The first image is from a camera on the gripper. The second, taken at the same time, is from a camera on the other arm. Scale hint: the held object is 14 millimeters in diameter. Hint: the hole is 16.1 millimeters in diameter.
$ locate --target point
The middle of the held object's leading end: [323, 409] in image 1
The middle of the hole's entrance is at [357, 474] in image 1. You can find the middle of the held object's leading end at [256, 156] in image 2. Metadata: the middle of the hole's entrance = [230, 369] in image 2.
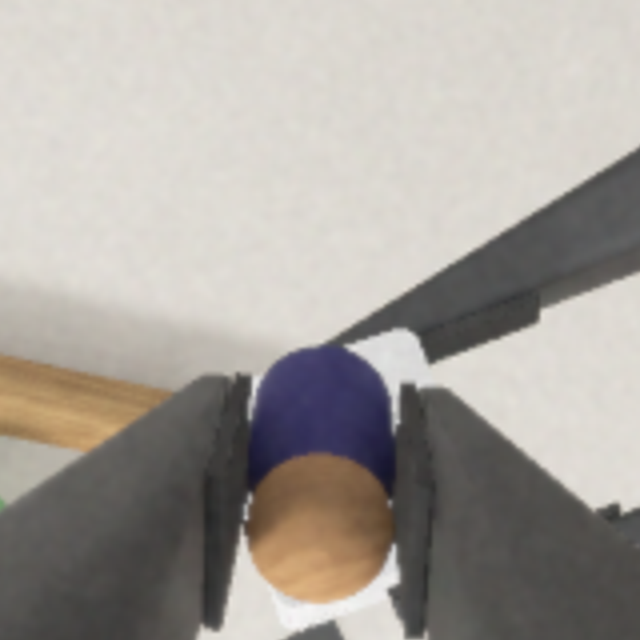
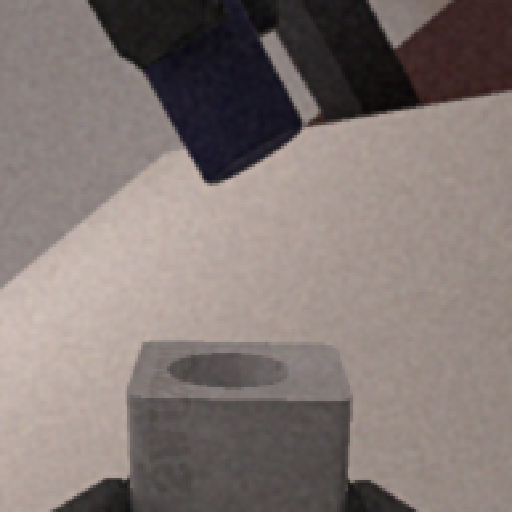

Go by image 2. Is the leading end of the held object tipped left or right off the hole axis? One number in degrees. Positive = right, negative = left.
31
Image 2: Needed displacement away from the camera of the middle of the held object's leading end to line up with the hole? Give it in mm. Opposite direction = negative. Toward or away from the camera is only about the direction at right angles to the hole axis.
-3
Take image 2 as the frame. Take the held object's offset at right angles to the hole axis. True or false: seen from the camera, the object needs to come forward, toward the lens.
True
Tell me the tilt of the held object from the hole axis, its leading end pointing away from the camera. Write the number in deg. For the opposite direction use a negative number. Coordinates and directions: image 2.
-14
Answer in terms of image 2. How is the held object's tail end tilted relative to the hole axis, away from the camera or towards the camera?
away
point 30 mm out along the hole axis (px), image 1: [368, 417]
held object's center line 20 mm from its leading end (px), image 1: [321, 488]
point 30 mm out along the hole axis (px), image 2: [230, 117]
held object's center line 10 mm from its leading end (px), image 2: [213, 78]
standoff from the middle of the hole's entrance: 26 mm
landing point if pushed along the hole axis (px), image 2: [253, 362]
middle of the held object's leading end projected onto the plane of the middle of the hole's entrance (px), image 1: [320, 459]
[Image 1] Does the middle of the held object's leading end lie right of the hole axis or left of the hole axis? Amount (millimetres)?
left, 4 mm
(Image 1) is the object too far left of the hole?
yes
